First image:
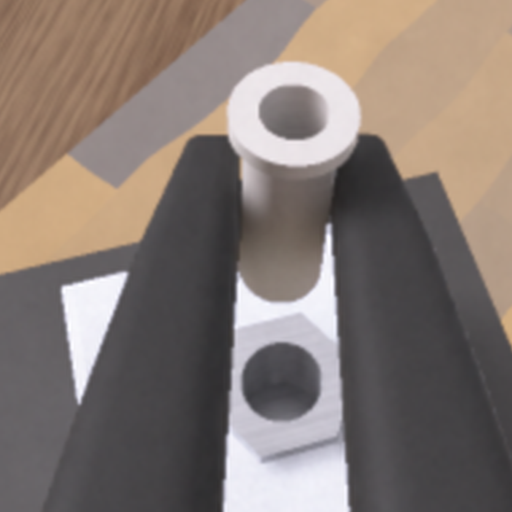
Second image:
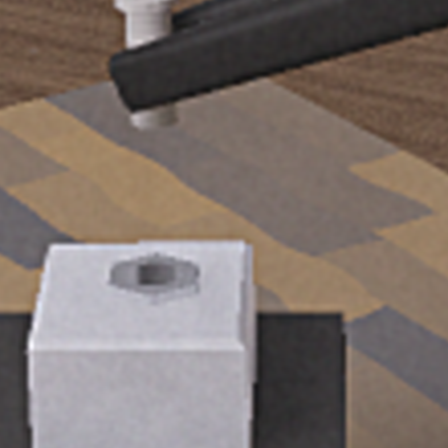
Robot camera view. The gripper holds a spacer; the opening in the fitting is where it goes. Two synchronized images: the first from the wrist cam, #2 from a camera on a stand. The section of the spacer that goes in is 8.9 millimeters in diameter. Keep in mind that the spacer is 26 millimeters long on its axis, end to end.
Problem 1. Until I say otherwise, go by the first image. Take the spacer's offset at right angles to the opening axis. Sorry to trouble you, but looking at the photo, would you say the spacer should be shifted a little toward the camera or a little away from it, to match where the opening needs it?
away
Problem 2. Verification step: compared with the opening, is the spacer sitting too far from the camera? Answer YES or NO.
NO
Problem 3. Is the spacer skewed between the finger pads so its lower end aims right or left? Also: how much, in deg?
left, 3°
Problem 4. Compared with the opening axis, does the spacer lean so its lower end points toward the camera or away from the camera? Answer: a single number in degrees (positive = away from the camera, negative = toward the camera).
-3
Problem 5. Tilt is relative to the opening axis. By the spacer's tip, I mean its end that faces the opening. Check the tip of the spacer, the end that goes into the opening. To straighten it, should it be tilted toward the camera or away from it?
Away from it
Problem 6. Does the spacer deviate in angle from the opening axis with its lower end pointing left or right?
left
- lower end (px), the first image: [280, 266]
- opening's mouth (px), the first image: [281, 381]
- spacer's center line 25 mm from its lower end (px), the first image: [293, 117]
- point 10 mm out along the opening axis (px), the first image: [281, 346]
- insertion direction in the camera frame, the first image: [-0.01, 0.68, 0.74]
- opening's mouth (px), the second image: [153, 274]
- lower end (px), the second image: [155, 121]
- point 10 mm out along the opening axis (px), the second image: [151, 228]
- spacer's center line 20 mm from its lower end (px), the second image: [148, 22]
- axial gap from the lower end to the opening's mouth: 32.9 mm
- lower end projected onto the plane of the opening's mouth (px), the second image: [161, 275]
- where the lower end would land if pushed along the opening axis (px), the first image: [281, 393]
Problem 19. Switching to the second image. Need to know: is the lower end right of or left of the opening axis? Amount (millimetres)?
right, 1.5 mm
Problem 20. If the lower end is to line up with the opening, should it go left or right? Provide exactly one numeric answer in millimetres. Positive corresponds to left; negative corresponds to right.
1.5
